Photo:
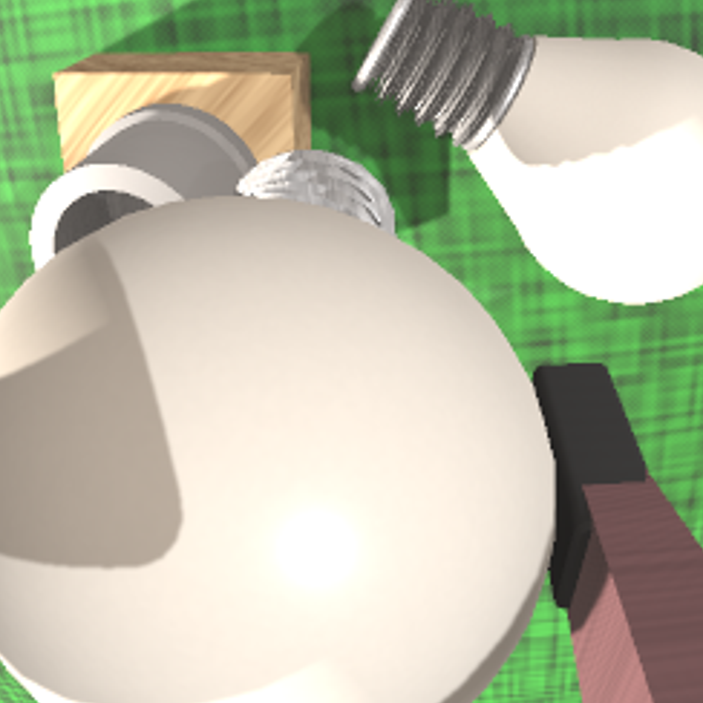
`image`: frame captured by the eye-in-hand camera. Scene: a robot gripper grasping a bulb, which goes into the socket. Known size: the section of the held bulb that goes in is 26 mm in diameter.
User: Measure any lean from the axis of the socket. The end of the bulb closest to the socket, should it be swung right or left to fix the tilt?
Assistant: It should be swung right.
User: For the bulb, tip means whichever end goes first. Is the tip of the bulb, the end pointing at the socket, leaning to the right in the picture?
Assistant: No
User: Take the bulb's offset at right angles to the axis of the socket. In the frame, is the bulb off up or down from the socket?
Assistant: up
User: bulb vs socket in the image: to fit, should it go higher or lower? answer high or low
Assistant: low
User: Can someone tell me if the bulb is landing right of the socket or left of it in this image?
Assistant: It's landing right of it.
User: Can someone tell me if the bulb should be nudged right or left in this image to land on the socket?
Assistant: It should be nudged left.
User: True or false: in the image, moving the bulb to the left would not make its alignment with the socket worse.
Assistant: True
